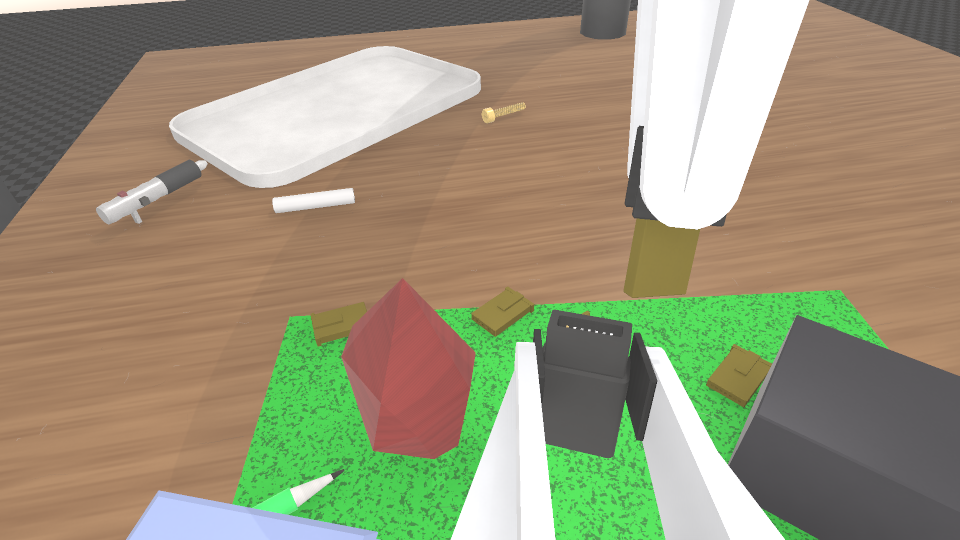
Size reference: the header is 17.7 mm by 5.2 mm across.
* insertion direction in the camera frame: [-0.01, 0.86, 0.51]

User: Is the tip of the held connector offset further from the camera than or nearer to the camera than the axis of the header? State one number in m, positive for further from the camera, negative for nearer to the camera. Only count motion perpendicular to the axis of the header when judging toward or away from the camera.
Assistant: 0.0056

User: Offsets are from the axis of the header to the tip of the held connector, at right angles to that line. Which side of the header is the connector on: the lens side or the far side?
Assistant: the far side
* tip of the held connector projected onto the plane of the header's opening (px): (647, 325)
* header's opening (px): (589, 325)

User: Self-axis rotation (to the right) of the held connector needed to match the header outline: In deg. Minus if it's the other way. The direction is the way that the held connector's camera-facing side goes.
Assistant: -34

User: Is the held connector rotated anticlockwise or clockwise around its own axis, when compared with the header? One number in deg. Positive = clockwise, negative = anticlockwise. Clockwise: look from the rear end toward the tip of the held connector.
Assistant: -34
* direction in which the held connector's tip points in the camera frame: [-0.07, 0.94, 0.34]
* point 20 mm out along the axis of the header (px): (599, 262)

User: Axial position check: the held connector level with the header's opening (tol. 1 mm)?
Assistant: no
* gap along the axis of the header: 0.0104 m
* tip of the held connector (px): (654, 293)

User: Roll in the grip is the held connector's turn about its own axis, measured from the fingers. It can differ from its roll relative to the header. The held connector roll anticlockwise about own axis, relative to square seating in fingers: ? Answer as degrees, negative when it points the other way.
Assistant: 24

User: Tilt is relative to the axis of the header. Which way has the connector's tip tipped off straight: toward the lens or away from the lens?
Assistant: Toward the lens, by 11°.

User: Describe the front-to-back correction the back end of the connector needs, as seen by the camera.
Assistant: Leaning toward the camera
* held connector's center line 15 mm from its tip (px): (665, 239)
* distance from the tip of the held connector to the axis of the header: 0.0161 m
